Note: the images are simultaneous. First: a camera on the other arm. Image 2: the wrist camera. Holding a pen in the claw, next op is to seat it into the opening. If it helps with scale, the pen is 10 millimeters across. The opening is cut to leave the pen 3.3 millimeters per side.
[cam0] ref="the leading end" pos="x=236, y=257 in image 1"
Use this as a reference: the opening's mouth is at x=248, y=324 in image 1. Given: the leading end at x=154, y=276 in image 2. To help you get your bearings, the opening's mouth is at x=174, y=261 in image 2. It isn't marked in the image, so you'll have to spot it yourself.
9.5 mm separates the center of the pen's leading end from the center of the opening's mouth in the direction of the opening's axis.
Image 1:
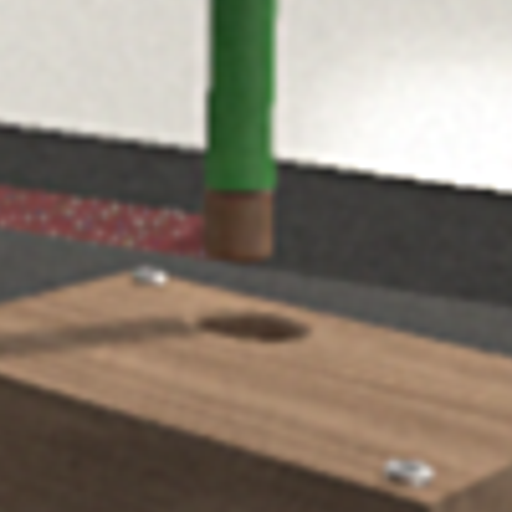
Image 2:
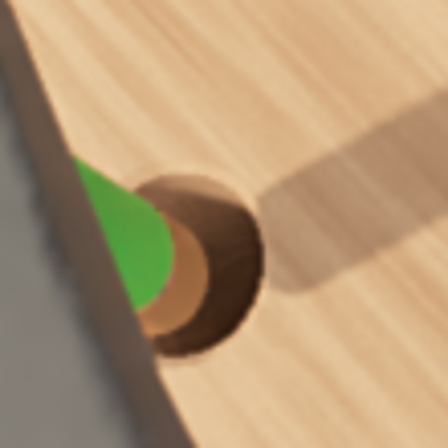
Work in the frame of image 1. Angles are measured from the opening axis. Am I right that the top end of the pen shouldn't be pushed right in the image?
No

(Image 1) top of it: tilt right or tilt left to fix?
right

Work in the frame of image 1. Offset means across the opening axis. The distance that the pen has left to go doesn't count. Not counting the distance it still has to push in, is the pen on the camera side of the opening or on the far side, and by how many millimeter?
On the far side, 2.7 mm.

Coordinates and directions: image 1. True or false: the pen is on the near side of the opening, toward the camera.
False
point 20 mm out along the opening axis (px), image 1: x=263, y=194
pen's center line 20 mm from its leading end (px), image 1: x=239, y=125
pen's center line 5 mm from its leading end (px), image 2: x=137, y=266
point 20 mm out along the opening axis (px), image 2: x=89, y=207
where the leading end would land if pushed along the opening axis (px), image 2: x=192, y=300
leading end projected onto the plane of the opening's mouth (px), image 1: x=229, y=318
